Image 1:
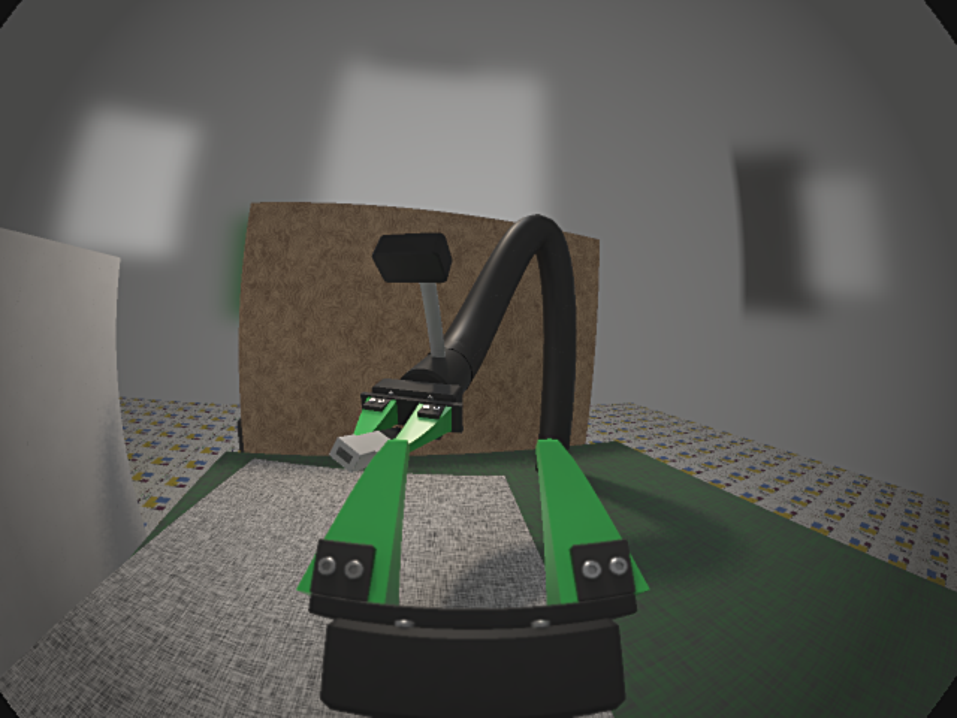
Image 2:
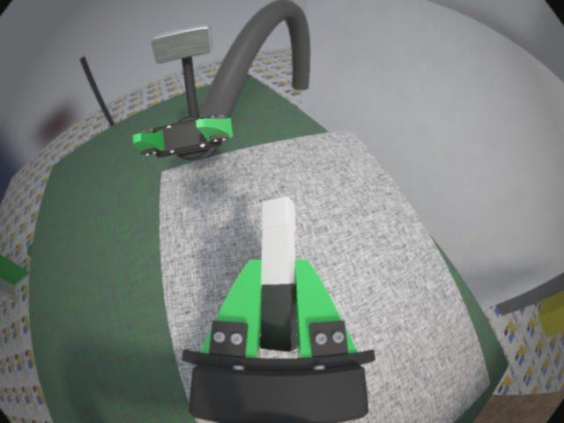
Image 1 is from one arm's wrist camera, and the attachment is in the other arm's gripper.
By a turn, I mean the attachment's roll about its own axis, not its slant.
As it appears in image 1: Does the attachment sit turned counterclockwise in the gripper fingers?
No
